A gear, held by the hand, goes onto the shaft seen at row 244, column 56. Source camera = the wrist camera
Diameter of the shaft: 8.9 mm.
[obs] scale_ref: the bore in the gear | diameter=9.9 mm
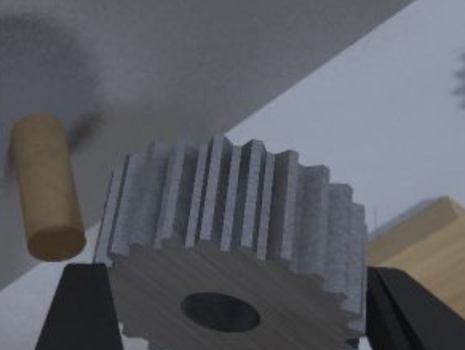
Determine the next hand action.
Swing the gear's back end 21° to the right and 3° nearer to the camera, pivoting on its leading end. Move the gear 25.3 mm to the left and 7.4 mm further from the camera. Then guide it straight on.
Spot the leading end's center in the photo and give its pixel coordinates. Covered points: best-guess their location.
(232, 211)
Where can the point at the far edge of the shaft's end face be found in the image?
(62, 261)
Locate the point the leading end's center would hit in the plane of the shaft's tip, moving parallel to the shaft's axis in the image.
(220, 176)
